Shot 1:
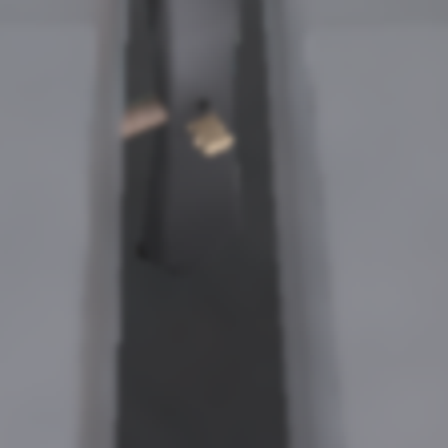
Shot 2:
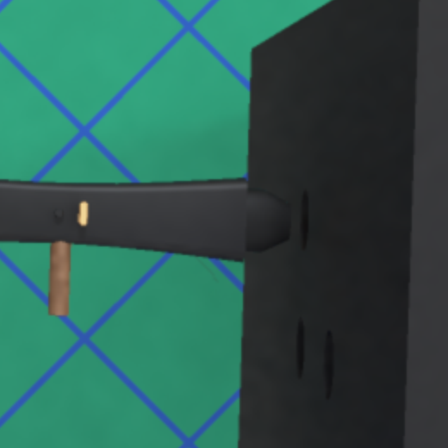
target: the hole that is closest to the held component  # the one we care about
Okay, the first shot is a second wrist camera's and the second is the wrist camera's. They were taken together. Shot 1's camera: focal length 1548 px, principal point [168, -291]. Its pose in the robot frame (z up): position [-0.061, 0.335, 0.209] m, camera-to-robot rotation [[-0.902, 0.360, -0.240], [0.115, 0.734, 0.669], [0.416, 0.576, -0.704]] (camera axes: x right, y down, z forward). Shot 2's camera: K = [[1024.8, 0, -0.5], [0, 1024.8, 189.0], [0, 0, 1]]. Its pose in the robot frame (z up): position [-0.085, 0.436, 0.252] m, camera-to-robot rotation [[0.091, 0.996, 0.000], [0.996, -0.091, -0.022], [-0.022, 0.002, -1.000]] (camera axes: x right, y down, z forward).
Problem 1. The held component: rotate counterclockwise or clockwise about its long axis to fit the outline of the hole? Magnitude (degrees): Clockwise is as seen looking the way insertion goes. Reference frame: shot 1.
clockwise, 2 deg
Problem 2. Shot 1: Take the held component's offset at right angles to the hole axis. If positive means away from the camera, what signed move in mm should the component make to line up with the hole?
+4.3 mm
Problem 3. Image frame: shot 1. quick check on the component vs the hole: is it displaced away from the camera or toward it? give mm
toward the camera, 4.3 mm
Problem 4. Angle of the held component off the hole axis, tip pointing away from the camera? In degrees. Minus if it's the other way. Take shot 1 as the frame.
-1
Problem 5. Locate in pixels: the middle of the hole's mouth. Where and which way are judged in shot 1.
[171, 239]
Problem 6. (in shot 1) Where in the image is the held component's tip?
[192, 265]
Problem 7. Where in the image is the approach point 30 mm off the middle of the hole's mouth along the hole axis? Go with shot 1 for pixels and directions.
[170, 31]
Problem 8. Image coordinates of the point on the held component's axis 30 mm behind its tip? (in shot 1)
[194, 46]
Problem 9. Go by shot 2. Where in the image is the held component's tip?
[289, 221]
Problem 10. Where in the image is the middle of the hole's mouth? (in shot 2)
[304, 220]
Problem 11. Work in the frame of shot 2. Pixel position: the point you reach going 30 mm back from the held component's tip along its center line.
[11, 211]
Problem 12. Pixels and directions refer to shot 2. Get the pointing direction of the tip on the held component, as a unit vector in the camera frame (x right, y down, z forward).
[1.00, 0.04, -0.04]
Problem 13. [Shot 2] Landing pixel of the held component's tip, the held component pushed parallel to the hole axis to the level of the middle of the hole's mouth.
[316, 222]
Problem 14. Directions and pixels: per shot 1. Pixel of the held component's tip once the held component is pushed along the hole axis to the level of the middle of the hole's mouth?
[192, 283]
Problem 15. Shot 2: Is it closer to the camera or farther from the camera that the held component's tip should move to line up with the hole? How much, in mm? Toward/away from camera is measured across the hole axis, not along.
farther, 4.8 mm
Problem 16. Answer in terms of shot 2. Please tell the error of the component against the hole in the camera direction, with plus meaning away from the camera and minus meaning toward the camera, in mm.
-4.8 mm
